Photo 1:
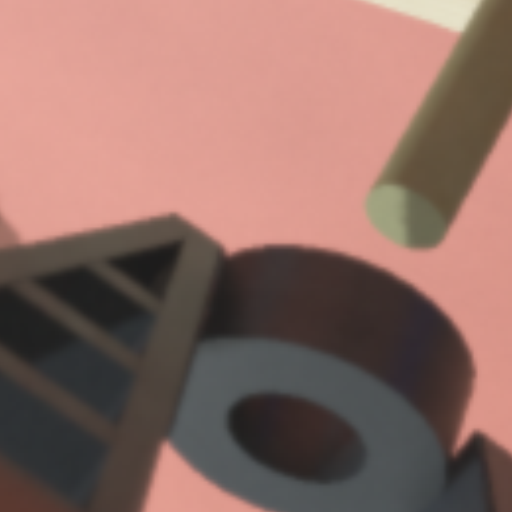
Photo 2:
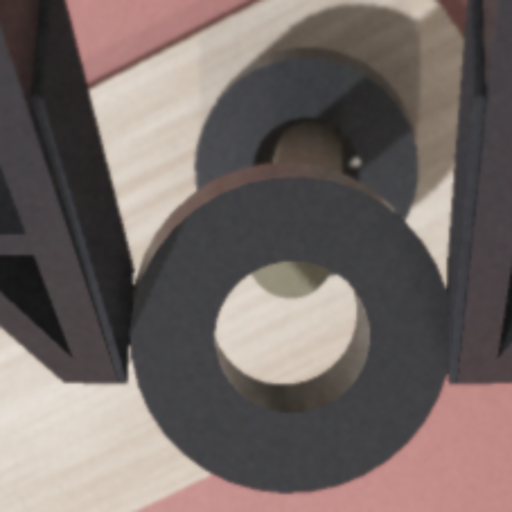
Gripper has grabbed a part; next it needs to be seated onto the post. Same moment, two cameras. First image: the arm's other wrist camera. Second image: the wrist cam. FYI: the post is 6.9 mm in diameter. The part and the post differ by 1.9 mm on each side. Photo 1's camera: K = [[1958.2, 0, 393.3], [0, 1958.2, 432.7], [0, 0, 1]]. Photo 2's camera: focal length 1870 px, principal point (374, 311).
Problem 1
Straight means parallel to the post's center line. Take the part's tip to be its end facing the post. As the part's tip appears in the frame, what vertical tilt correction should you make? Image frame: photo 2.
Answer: Tip tilted up
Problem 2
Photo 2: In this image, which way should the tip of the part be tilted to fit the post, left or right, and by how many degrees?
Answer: Right, 6 degrees
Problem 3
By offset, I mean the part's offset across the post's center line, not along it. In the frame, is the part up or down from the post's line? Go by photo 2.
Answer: It's down from the line in the frame.
